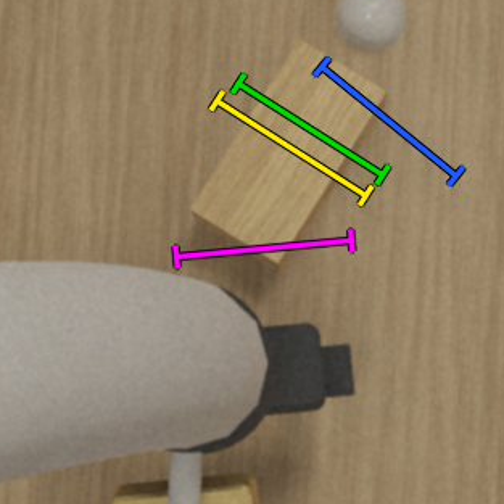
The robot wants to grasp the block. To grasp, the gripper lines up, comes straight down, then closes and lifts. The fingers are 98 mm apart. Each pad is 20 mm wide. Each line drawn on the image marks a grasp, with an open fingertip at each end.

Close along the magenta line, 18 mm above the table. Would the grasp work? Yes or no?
No
